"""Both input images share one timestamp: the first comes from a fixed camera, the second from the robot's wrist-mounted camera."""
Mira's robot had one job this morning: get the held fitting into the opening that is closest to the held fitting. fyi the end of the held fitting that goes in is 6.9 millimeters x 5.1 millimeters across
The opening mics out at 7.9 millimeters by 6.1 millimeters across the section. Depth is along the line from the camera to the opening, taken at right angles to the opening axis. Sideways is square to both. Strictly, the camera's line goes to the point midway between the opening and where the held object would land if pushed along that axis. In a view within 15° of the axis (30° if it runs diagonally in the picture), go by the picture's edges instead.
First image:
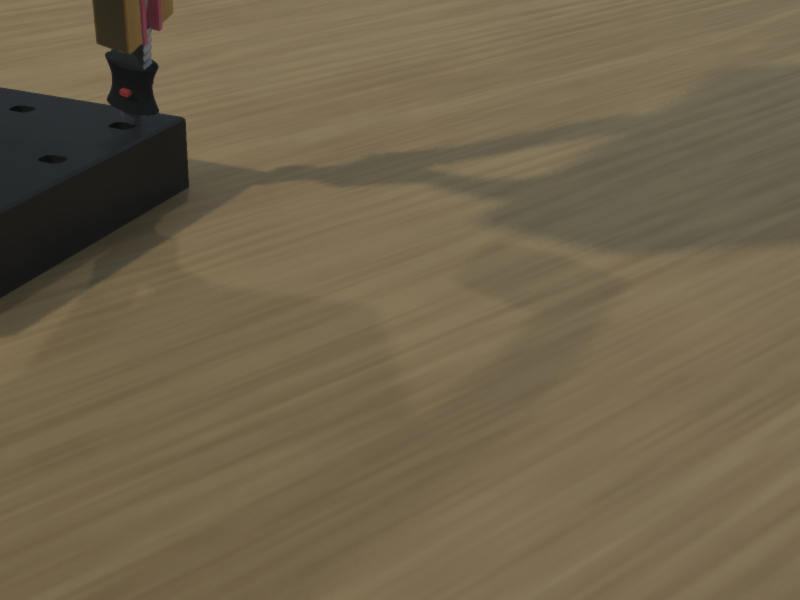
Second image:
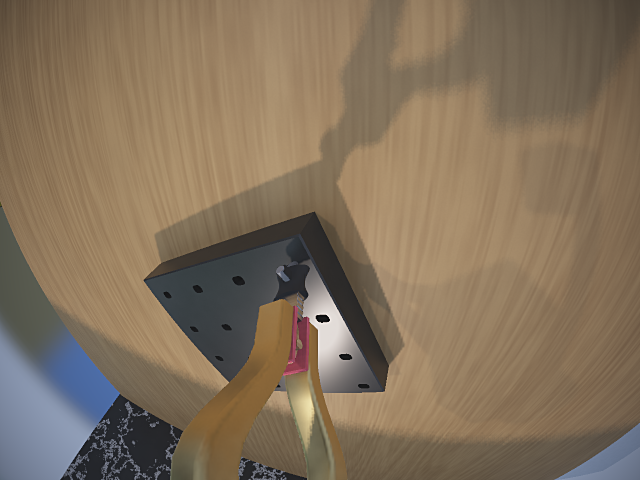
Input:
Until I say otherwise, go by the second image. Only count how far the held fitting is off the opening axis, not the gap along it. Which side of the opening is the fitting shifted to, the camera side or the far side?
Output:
The camera side, 3.5 mm.
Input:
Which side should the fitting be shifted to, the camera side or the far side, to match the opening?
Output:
The far side, 3.5 mm.
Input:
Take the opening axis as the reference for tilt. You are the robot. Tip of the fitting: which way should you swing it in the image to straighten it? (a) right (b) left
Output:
a
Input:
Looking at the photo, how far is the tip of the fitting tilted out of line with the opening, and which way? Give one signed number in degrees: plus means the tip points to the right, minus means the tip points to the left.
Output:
-17°
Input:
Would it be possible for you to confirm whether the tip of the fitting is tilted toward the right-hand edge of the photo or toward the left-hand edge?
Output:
It is tilted toward the left-hand edge.
